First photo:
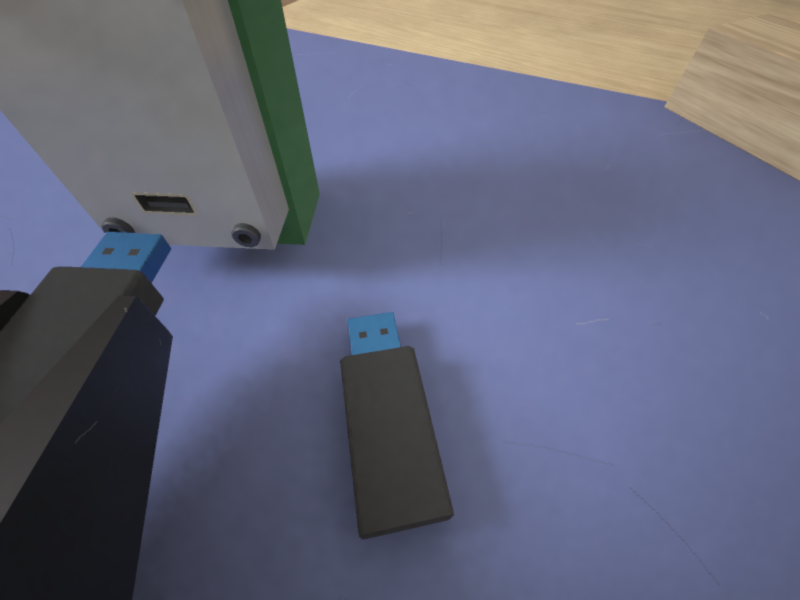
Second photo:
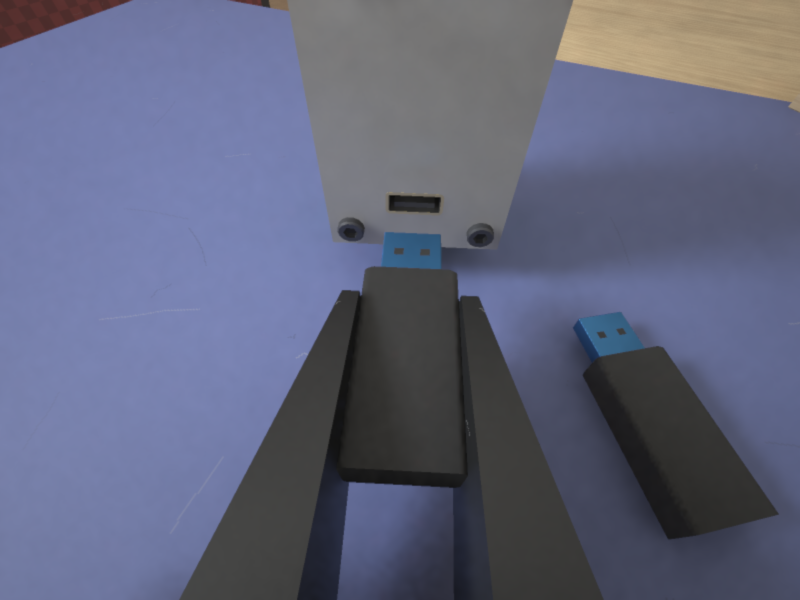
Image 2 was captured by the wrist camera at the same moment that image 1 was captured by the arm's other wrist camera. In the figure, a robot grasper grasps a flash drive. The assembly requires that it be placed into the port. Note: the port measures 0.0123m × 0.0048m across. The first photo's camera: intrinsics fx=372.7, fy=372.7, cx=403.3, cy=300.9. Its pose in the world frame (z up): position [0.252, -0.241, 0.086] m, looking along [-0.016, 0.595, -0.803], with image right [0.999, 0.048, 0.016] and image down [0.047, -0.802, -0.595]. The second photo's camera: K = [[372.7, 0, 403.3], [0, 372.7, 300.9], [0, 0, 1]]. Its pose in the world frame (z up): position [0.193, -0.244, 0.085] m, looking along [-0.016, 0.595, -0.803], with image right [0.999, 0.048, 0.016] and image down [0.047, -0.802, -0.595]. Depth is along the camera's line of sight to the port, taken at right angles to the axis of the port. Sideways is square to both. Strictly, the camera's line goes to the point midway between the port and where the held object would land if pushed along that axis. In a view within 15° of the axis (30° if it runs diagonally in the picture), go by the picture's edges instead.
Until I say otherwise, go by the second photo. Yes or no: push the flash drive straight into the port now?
Yes. It's lined up and straight, so guide it straight in.
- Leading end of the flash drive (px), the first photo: [140, 239]
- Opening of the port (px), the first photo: [164, 204]
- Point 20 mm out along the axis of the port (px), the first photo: [122, 267]
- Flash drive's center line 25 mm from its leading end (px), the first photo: [74, 339]
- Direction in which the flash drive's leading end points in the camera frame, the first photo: [0.05, -0.80, 0.59]
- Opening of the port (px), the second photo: [414, 204]
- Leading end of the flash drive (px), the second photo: [412, 239]
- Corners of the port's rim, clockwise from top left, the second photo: [388, 194], [441, 196], [439, 213], [388, 210]
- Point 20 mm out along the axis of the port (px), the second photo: [411, 267]
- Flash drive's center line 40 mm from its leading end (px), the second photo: [404, 424]
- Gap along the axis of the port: 12.2 mm
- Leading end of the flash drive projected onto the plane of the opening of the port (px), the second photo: [414, 203]
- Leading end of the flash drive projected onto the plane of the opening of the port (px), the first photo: [164, 203]
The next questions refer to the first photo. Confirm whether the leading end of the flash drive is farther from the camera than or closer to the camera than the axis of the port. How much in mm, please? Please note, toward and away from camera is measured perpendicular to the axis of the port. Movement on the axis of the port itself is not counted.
Closer, 0.1 mm
